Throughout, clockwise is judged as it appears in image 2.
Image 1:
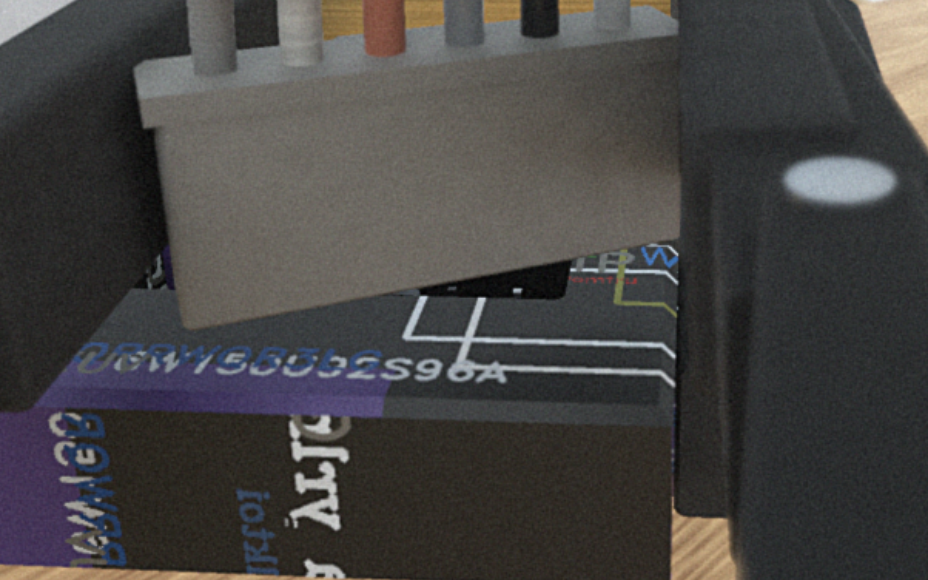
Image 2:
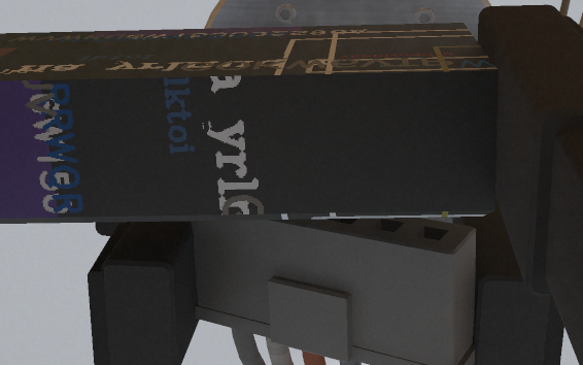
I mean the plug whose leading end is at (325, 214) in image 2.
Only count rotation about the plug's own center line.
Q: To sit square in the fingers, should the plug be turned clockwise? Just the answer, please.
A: no
